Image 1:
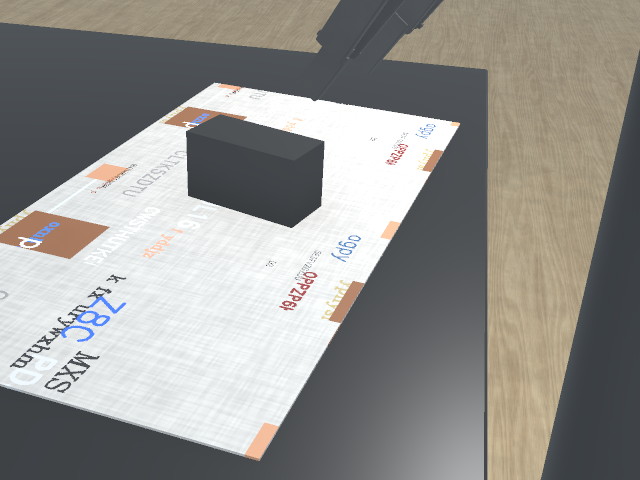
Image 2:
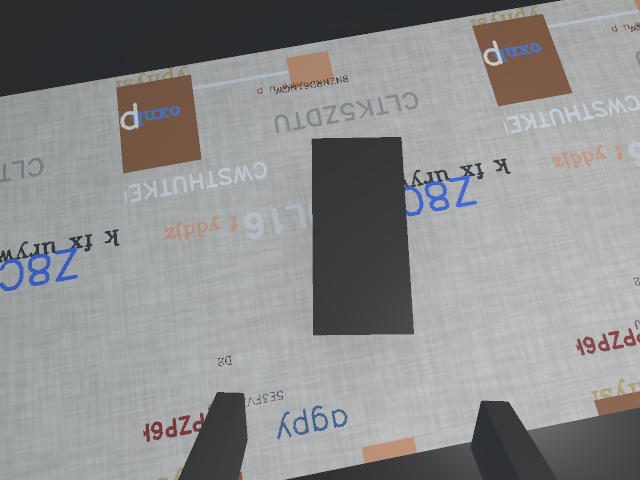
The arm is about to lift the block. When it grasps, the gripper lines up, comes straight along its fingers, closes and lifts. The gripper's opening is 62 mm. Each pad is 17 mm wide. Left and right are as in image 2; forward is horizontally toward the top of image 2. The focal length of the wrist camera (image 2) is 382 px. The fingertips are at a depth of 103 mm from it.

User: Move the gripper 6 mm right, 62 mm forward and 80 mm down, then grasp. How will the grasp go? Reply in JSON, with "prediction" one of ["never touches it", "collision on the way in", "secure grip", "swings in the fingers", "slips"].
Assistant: {"prediction": "secure grip"}

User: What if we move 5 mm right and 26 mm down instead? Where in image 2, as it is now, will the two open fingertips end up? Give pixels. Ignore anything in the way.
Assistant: [275, 400] and [460, 406]
